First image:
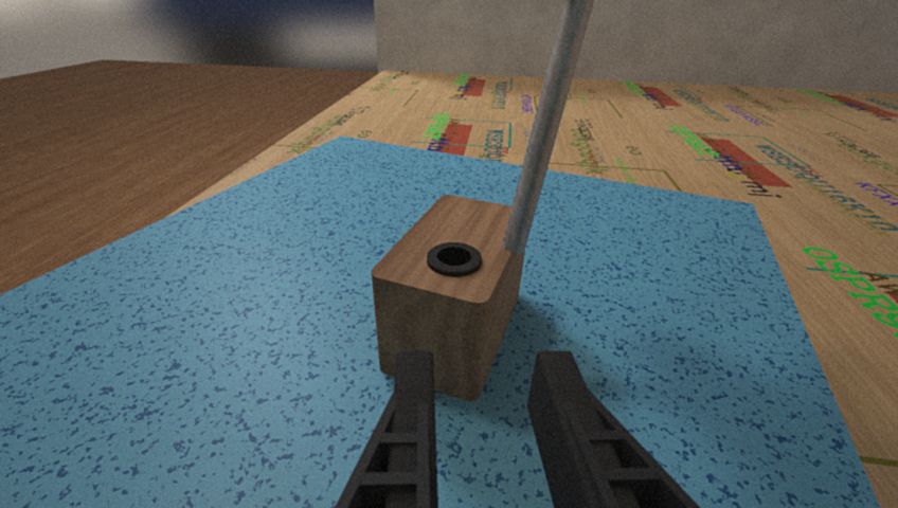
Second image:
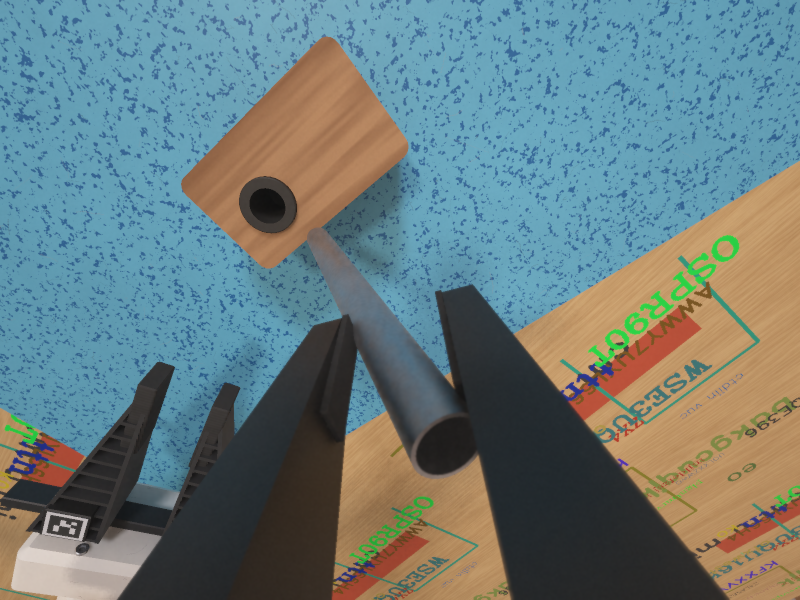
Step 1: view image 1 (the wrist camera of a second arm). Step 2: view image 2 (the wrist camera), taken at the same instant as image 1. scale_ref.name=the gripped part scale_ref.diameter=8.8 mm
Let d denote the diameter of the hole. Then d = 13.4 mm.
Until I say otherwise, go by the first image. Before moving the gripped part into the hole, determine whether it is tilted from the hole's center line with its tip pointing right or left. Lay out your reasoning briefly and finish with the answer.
Tip at (512, 248)
50 mm back along its center line: (549, 112)
If it were straight, that would be at (529, 114)
The difference has a component of 22.9 px right
At about 3.11 px/mm, that's 22.9 / 3.11 = 7.4 mm
Its rear end leans asin(7.4 / 50) = 9° that way, so its tip points left
Answer: left
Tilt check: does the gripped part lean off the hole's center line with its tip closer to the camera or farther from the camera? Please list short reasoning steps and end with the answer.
If it were straight, the gripped part would be seen about 59° from end-on
It's seen about 72° from end-on
Its rear end leans 72 - 59 = 13° farther from the camera, so its tip points closer to the camera
Answer: closer
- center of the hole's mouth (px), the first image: (454, 255)
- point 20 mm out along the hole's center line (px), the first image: (456, 209)
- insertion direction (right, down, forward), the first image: [-0.02, 0.85, 0.53]
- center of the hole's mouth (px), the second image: (267, 206)
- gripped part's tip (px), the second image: (318, 238)
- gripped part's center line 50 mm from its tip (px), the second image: (341, 275)
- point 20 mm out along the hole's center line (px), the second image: (252, 219)
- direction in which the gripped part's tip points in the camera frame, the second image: [-0.31, -0.35, 0.88]
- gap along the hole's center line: 4.2 mm
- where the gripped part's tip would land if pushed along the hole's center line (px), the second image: (319, 235)
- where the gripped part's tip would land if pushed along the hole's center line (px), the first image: (511, 258)
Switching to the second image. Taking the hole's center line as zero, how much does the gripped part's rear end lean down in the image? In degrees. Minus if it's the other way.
-5
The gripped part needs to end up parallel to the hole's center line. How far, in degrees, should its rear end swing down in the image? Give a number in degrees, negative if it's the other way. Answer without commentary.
5
